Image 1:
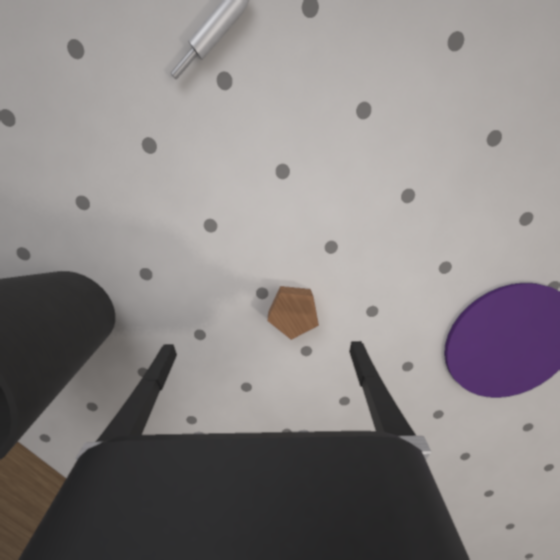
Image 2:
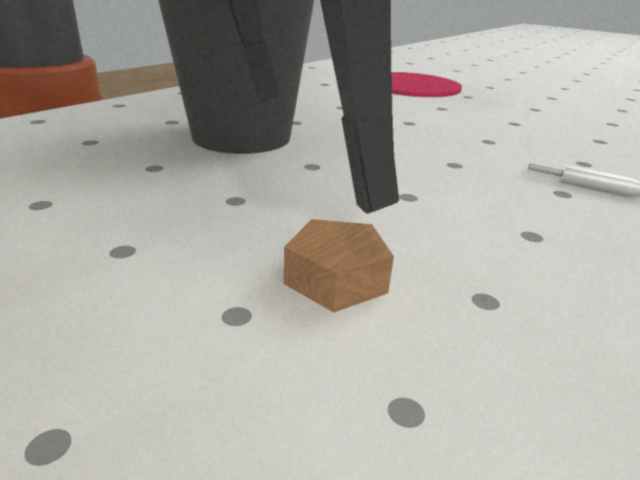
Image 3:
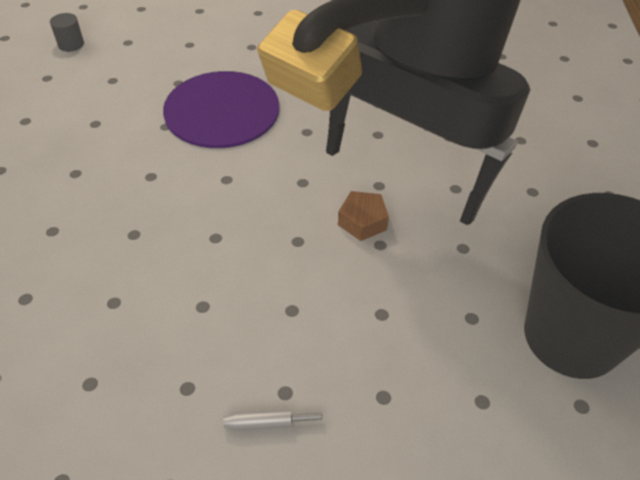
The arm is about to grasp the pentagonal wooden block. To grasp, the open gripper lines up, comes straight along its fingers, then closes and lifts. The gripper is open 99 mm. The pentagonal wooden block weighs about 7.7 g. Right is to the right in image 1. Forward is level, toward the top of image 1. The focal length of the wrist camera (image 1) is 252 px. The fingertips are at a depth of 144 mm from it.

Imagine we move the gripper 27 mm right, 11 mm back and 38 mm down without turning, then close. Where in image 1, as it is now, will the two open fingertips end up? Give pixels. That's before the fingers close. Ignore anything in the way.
(234, 333) and (370, 330)

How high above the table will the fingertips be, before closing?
8 mm

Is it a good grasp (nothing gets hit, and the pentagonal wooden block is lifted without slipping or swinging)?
No

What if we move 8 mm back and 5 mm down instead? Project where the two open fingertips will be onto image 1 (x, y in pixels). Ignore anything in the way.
(181, 356) and (346, 353)

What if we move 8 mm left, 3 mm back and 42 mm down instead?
(187, 321) and (323, 319)

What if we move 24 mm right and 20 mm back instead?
(219, 379) and (386, 376)

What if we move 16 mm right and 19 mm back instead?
(207, 377) and (374, 374)

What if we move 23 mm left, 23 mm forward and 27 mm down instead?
(152, 294) and (306, 291)

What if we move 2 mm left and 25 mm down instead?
(187, 328) and (336, 326)
